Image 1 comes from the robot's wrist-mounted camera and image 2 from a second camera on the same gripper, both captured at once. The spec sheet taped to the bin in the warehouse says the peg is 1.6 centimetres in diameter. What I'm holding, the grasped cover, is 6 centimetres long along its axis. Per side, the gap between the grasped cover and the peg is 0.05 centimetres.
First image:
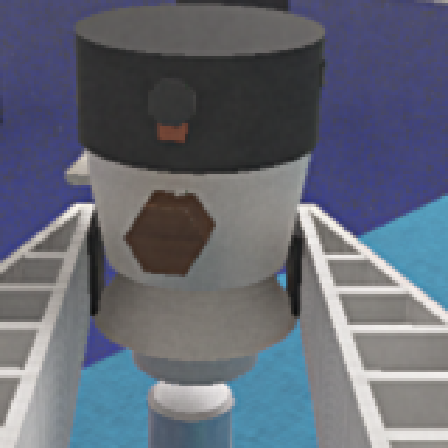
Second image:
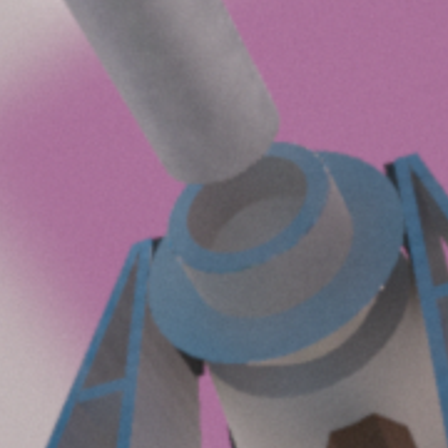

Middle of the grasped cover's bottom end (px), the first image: (194, 354)
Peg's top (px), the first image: (190, 392)
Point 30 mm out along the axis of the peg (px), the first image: (191, 244)
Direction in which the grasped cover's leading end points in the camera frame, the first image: [-0.01, 0.93, 0.38]
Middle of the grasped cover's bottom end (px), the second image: (246, 202)
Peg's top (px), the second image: (224, 144)
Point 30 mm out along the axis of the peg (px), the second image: (307, 294)
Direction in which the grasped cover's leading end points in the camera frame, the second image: [-0.40, -0.74, -0.55]
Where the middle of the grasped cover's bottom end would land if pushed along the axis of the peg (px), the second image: (219, 154)
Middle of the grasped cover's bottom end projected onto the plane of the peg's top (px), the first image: (194, 397)

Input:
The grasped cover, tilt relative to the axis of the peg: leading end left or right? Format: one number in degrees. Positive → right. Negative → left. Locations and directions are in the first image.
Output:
0

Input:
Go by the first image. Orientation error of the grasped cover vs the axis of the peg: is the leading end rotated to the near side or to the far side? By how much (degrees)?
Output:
0 degrees

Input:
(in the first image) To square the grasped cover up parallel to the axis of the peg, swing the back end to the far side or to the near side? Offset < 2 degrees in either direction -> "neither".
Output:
neither

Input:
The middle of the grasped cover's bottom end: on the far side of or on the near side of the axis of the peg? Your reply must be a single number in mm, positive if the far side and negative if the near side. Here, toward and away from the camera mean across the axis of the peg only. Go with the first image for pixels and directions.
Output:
-1.7

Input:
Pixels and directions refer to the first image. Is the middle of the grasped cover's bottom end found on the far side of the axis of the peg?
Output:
No

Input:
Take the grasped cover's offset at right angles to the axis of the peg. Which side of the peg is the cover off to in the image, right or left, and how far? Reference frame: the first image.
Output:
Right, 0.7 mm

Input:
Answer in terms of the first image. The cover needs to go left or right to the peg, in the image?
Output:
Left
